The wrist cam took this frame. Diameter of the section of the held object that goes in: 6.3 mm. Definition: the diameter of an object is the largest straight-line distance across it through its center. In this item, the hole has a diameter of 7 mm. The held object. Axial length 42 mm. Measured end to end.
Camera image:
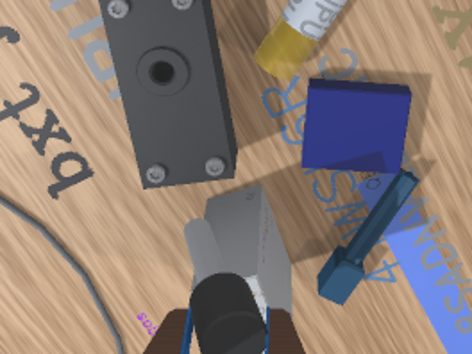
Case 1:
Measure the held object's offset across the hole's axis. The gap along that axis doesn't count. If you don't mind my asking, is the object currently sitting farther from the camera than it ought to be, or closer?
farther
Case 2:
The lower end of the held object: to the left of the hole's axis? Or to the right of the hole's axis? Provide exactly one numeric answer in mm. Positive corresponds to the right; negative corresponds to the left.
19.9
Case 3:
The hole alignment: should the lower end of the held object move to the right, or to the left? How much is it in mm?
19.9 mm left
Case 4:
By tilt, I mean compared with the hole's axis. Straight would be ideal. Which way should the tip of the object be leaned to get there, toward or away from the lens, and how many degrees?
Toward the lens, 10°
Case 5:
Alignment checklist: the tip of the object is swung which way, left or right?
left
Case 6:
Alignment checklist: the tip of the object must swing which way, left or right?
right
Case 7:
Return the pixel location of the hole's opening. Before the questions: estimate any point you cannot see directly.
(162, 73)
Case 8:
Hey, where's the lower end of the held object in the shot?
(196, 228)
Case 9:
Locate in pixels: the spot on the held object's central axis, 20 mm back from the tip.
(212, 275)
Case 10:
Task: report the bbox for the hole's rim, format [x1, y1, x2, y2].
[151, 62, 173, 83]
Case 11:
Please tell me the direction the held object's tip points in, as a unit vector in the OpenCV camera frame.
[-0.27, -0.26, 0.93]
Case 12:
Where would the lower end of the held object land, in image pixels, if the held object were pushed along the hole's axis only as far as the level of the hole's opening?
(219, 110)
